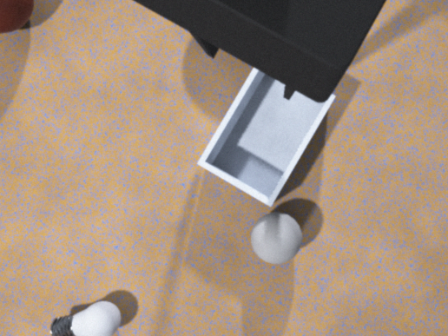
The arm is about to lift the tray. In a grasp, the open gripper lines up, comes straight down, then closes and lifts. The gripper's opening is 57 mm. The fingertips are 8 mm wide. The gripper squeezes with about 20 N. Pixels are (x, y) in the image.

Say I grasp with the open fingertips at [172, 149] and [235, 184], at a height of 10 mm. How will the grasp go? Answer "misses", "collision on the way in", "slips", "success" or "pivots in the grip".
collision on the way in
